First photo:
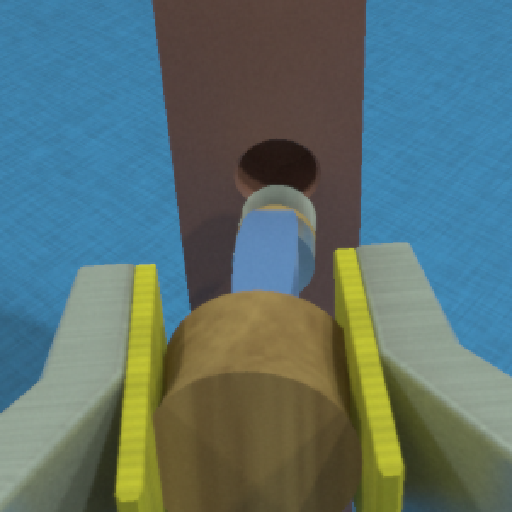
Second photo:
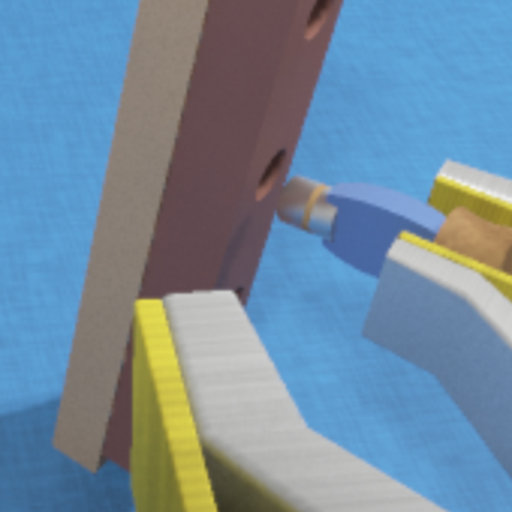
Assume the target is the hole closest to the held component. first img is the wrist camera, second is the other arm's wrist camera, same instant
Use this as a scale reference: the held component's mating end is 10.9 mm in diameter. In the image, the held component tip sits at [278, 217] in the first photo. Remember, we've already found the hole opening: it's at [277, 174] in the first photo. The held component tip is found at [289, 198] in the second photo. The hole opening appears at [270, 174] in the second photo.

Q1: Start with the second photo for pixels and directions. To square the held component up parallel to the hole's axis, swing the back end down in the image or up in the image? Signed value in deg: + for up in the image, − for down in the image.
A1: -7
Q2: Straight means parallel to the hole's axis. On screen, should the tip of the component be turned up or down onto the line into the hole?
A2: up
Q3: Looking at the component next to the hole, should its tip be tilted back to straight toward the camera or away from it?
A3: Its tip should be tilted back toward the camera.
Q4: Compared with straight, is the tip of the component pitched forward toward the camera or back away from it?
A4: The tip is pitched back away from the camera.
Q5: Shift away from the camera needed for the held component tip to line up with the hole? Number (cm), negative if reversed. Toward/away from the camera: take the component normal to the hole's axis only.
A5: -0.22
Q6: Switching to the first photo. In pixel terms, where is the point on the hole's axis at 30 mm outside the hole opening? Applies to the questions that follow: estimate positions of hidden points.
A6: [282, 327]
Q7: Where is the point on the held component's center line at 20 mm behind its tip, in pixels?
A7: [270, 294]
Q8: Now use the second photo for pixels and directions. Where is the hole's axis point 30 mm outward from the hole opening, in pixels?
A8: [397, 239]
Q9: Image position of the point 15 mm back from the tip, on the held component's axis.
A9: [352, 221]
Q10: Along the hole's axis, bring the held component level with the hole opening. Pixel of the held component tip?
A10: [267, 186]
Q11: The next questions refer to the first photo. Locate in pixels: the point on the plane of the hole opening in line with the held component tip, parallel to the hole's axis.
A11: [278, 193]
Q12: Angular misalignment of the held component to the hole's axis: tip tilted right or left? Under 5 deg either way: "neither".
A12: neither
